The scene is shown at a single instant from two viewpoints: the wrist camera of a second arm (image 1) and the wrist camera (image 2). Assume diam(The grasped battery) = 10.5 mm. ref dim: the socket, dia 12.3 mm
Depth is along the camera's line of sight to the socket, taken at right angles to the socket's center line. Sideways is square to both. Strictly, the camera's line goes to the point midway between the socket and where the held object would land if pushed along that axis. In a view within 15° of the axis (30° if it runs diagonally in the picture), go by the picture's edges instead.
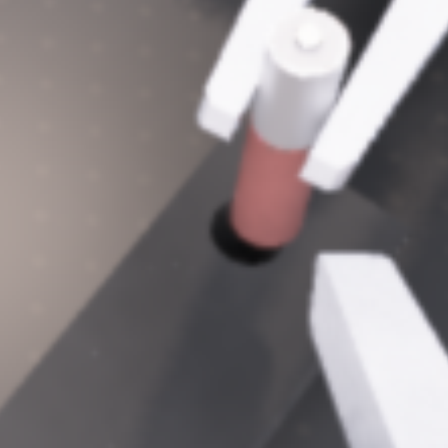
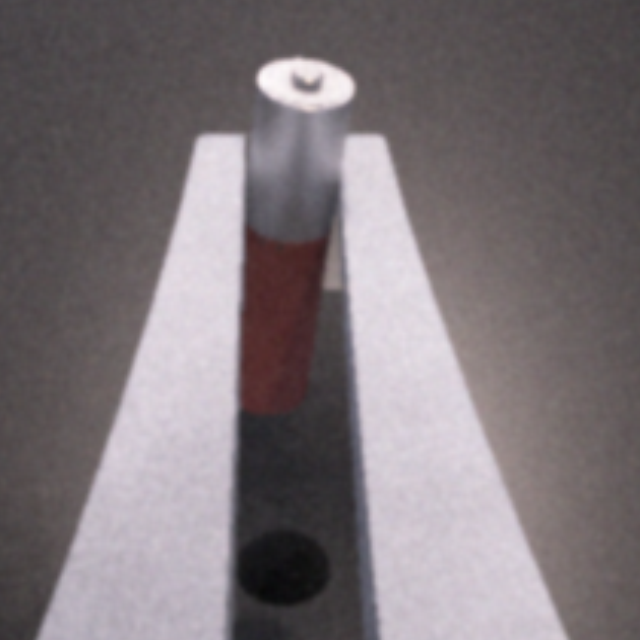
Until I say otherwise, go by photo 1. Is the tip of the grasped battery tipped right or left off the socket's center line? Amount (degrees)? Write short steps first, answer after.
Tip at (266, 217)
30 mm back along its center line: (293, 102)
If it were straight, that would be at (314, 113)
The difference has a component of 24.0 px left
At about 7.51 px/mm, that's 24.0 / 7.51 = 3.2 mm
Its rear end leans asin(3.2 / 30) = 6° that way, so its tip points right
Final answer: right, 6°
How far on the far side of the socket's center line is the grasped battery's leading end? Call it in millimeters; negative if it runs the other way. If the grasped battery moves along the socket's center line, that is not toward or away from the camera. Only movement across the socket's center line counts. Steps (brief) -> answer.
Photo 1: tip at (266, 217), socket at (247, 231)
Photo 2: tip at (264, 387), socket at (282, 567)
Let g be the gap along the axis, d the offset away from photo 1's camera, and s the offset to the right in photo 1
s ≈ 1.7 mm
In photo 1 it looks 3.1 mm out along the axis: 0.5 g + 0.86 d = 3.1
In photo 2 it looks 21.2 mm out along the axis: 0.66 g - 0.75 d - 0.06 s = 21.2
Solving: g = 21.9 mm, d = -9.1 mm
Final answer: -9.1
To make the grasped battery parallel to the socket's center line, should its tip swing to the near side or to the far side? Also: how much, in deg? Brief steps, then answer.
Tip at (266, 217)
30 mm back along its center line: (293, 102)
If it were straight, that would be at (314, 113)
The difference has a component of 2.9 px to the far side
At about 6.16 px/mm, that's 2.9 / 6.16 = 0.5 mm
Its rear end leans asin(0.5 / 30) = 1° that way, so its tip points to the near side
Final answer: far side, 1°
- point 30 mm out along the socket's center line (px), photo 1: (290, 137)
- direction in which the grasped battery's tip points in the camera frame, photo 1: [0.04, 0.53, 0.85]
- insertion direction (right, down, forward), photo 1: [-0.05, 0.48, 0.88]
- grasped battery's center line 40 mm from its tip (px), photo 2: (302, 112)
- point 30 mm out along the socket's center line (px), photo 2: (283, 385)
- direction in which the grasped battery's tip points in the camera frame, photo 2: [-0.11, 0.86, 0.50]
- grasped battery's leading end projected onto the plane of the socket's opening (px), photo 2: (265, 513)
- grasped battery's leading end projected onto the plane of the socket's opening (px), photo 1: (236, 281)
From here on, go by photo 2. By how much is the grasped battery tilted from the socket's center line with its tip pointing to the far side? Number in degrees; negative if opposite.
0
